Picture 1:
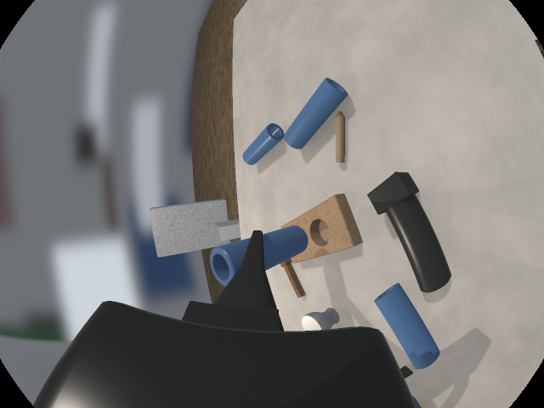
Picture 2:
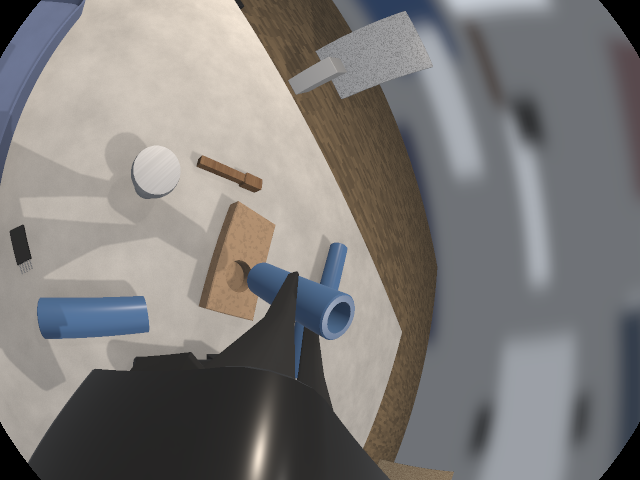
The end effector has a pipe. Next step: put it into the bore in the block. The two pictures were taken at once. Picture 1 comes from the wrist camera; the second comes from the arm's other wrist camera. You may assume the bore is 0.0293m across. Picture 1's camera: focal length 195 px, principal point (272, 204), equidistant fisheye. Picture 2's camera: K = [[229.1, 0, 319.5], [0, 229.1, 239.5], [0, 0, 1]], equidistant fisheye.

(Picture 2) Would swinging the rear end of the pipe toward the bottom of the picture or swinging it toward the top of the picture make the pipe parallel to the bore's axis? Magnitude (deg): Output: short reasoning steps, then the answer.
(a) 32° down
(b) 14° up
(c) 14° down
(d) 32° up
Tip at (262, 279)
50 mm back along its center line: (300, 299)
If it were straight, that would be at (311, 279)
The difference has a component of 19.3 px toward the bottom of the picture
At about 1.56 px/mm, that's 19.3 / 1.56 = 12.4 mm
Its rear end leans asin(12.4 / 50) = 14° that way, so its tip points toward the top of the picture
Answer: b
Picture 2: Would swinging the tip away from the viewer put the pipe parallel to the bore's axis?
no
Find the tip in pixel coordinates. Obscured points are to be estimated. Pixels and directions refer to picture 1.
(295, 239)
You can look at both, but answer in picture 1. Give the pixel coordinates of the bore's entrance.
(319, 232)
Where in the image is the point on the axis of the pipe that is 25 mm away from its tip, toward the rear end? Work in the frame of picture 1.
(278, 246)
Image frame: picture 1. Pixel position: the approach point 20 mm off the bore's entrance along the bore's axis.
(305, 237)
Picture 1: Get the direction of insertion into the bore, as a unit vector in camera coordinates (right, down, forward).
[0.84, -0.12, 0.53]
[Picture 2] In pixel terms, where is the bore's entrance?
(239, 276)
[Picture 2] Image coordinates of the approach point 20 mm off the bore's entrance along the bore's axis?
(252, 276)
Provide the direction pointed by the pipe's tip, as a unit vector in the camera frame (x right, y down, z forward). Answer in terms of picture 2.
[-0.67, -0.12, 0.73]
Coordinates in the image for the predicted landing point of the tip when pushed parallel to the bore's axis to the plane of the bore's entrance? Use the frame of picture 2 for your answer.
(239, 278)
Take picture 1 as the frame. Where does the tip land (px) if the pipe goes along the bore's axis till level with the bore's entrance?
(320, 232)
